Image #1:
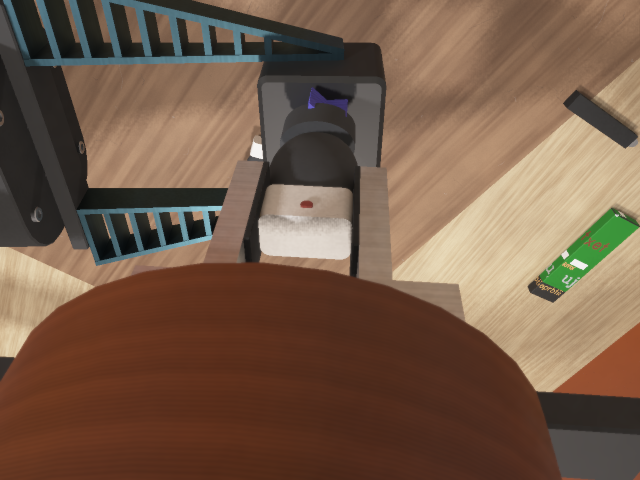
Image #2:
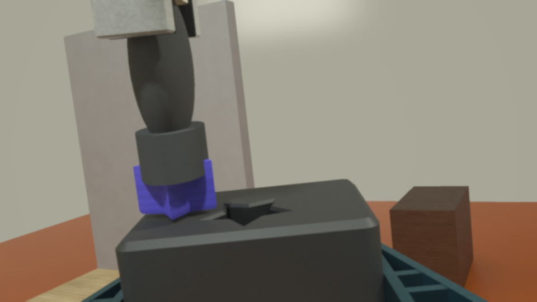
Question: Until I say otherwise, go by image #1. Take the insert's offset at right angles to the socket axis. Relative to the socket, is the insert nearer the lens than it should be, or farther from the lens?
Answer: Nearer

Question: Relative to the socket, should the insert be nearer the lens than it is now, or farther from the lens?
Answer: Farther

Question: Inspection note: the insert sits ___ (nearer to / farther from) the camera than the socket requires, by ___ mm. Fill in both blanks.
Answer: Nearer to, 15.5 mm

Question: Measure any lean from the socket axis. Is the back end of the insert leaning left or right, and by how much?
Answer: Left, 2°

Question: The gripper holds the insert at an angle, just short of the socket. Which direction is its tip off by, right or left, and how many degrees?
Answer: Right, 2 degrees

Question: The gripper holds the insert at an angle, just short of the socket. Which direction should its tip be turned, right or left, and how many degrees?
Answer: Left, 2 degrees

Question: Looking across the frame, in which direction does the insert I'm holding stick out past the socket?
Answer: To the right.

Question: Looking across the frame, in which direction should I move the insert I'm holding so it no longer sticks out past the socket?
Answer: To the left.
